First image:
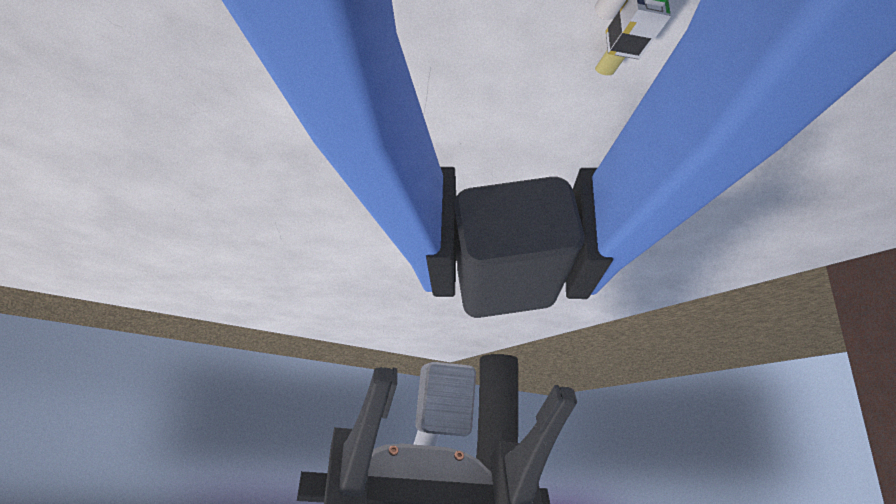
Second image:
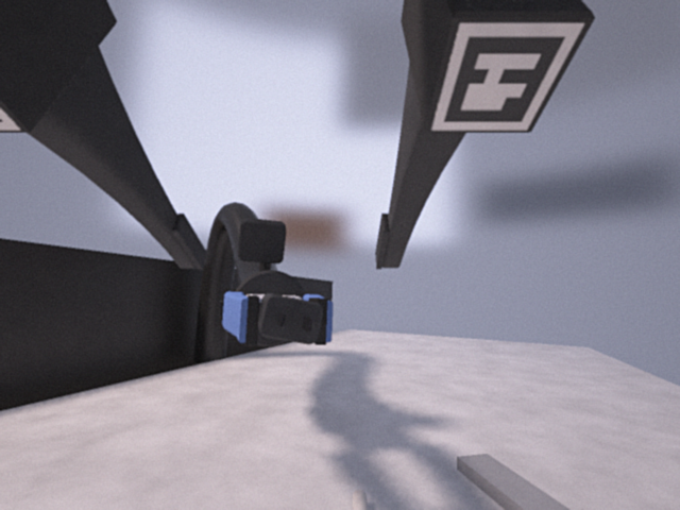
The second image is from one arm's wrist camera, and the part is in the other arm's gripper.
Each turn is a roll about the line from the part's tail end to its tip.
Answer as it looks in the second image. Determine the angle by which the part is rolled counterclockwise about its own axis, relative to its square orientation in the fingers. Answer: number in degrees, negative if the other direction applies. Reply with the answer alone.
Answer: -10

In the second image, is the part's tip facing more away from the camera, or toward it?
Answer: Toward

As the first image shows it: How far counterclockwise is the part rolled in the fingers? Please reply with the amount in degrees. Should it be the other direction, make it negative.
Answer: 10

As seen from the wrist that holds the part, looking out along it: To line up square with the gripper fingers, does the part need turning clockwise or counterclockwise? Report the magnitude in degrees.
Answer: Clockwise, 10°

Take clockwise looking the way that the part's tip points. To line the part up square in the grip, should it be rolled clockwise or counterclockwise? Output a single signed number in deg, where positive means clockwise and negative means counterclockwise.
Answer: 10
